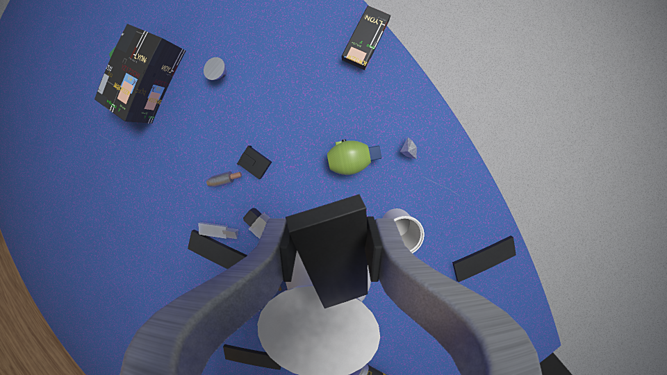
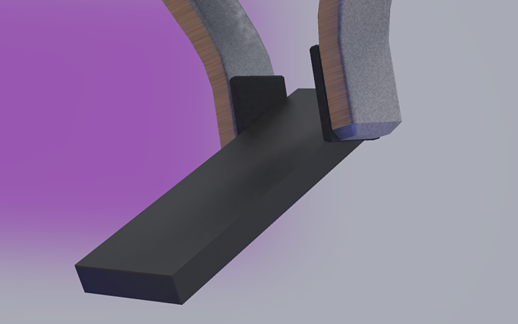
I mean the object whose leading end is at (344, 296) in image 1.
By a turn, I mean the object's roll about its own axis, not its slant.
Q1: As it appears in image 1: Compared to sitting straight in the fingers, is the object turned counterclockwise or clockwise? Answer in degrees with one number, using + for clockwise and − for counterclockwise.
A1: -17

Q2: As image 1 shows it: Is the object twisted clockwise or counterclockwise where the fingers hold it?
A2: Counterclockwise

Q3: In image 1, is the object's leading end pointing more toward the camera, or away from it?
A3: Away
